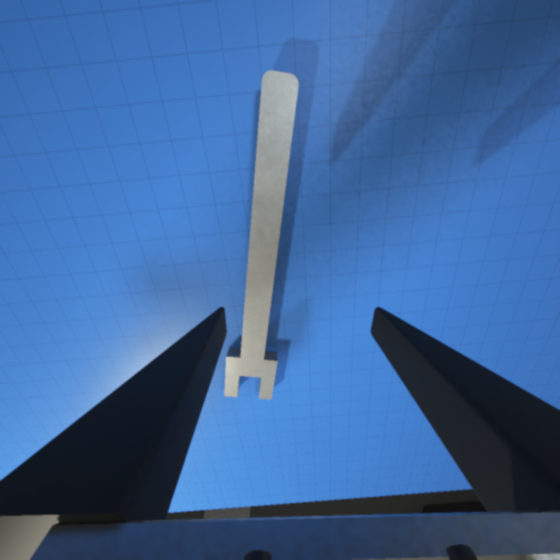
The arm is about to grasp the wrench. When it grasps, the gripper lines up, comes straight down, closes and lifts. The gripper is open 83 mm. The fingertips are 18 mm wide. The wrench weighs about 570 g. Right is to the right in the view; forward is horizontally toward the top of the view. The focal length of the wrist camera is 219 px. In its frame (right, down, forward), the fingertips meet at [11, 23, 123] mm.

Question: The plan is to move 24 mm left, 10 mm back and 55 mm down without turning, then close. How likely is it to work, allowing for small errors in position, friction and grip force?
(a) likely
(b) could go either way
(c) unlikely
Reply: a
